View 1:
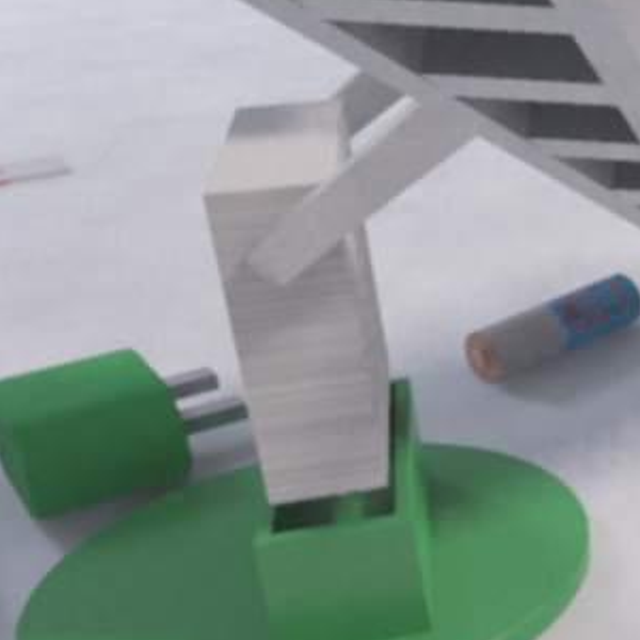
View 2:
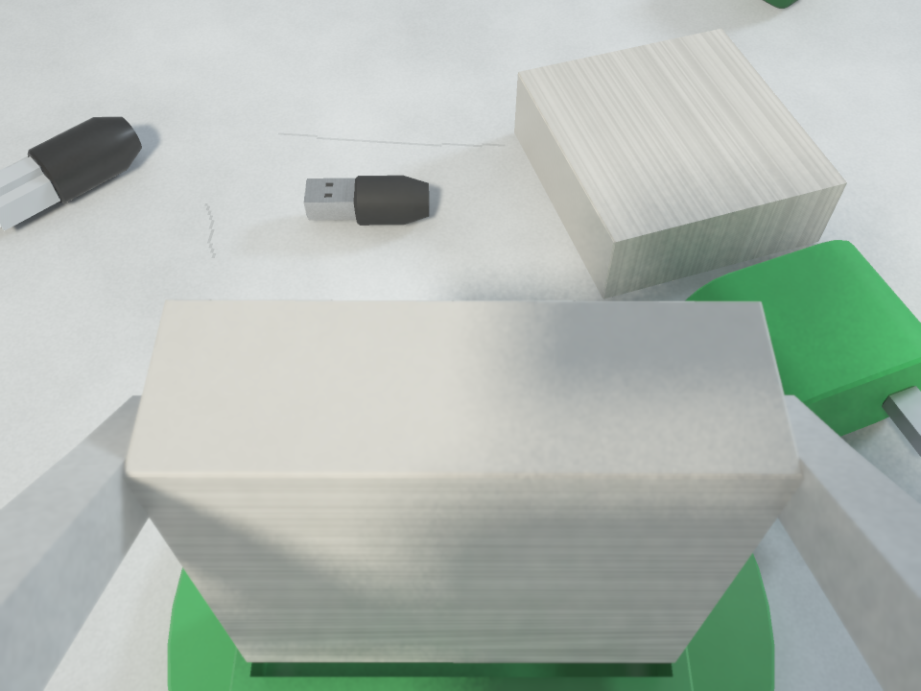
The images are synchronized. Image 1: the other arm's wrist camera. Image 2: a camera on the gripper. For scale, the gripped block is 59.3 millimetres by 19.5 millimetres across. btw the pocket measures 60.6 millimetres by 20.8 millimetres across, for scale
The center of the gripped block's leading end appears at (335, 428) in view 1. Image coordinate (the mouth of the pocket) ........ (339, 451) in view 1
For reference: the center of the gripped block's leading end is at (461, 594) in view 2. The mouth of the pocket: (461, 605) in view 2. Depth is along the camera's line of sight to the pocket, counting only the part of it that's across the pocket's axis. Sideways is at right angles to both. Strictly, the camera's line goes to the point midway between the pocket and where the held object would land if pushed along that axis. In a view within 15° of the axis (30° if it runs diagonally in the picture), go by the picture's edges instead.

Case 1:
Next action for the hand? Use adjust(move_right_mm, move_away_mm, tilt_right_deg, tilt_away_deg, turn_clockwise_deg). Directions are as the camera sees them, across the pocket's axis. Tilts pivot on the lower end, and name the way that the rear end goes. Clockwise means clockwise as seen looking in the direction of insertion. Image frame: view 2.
adjust(0.0, 0.1, 0, 0, 0)
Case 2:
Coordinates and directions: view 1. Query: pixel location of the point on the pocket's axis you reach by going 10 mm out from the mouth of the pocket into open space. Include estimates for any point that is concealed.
(330, 404)
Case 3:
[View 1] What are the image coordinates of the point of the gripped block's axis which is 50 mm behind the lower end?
(286, 178)
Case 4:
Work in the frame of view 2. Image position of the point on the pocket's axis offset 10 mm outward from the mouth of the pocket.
(461, 581)
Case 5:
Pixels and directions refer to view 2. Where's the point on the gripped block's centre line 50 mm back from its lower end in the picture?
(463, 419)
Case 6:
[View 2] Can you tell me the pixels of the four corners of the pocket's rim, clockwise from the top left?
(268, 539), (655, 539), (673, 677), (249, 677)
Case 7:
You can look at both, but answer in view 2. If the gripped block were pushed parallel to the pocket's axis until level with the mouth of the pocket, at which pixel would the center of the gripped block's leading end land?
(461, 606)
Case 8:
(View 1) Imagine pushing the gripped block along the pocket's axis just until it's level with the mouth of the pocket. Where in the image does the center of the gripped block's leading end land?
(340, 451)
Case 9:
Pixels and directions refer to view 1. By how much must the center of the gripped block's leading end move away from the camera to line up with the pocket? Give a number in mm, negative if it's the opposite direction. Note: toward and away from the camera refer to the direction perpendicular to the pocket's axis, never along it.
0
